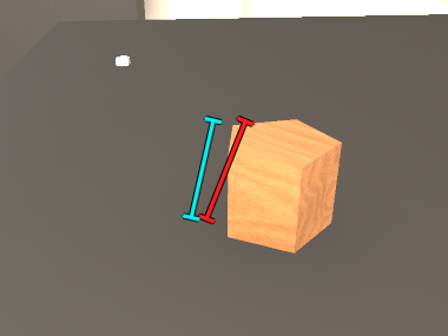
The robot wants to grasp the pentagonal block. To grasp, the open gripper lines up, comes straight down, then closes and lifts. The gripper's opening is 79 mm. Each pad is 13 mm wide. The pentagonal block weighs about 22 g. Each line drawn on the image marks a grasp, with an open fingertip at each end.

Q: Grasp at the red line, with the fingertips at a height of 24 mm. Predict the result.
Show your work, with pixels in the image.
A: Open fingertips: [206, 218] and [245, 121]
Way in: clear.
The fingers overlap it by 10 mm from their tips.
Width at the pads: 28 mm
Once gripped, the pads press on it about 20° from head-on.
Weight: about 22 g
Center of mass: [277, 182], 16 mm horizontally from the middle of where it's gripped
The pads can hold that.
Answer: It's held firmly, and lifts cleanly.
